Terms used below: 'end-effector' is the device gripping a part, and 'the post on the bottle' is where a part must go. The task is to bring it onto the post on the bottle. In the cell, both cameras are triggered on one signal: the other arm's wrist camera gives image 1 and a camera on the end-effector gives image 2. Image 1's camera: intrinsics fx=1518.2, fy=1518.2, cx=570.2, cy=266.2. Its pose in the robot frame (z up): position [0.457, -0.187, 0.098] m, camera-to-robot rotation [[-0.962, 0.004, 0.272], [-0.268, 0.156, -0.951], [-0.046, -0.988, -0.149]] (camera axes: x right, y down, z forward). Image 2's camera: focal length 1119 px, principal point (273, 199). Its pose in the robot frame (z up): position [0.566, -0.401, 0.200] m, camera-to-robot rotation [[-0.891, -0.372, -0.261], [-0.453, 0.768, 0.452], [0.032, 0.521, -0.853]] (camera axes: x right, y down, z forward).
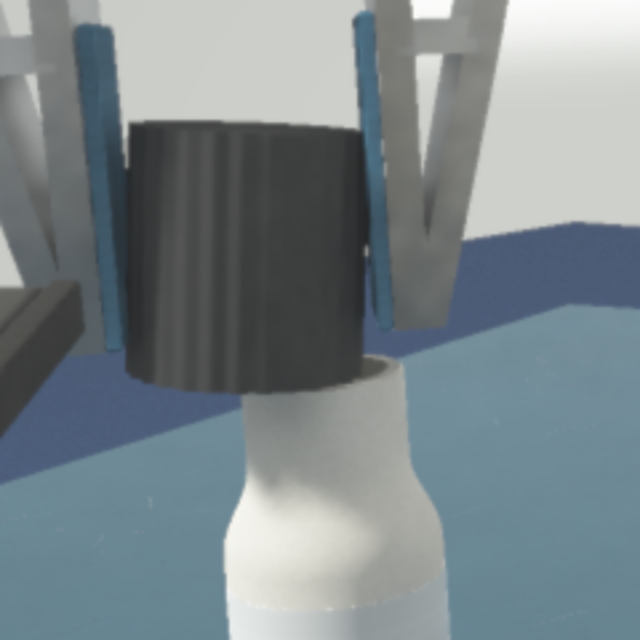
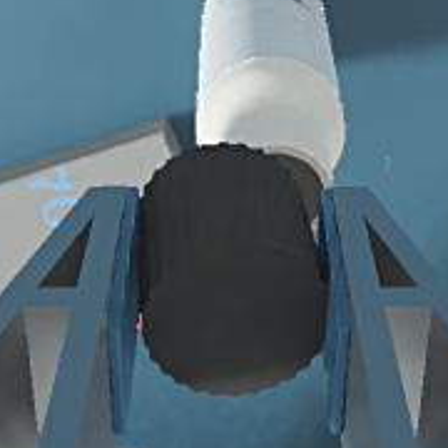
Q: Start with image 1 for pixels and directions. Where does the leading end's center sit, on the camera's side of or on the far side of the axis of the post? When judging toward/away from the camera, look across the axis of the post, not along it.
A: Camera's side

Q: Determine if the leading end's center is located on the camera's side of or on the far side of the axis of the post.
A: Camera's side

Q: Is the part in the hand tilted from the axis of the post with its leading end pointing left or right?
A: Left
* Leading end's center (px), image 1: (245, 369)
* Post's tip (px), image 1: (322, 370)
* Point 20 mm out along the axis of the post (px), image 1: (308, 180)
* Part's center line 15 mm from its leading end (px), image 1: (248, 223)
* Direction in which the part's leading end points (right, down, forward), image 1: [-0.05, 0.99, 0.13]
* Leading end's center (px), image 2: (220, 215)
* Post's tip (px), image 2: (275, 196)
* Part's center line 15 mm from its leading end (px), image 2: (230, 276)
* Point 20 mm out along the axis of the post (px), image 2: (280, 278)
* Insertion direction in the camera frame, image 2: [-0.03, -0.52, 0.85]
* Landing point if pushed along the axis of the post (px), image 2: (220, 210)
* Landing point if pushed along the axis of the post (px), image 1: (246, 381)

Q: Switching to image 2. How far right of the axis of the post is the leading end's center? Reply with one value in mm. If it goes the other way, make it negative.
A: -7.8

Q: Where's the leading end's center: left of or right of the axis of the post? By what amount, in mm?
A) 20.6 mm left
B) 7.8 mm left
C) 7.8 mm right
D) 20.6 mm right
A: B
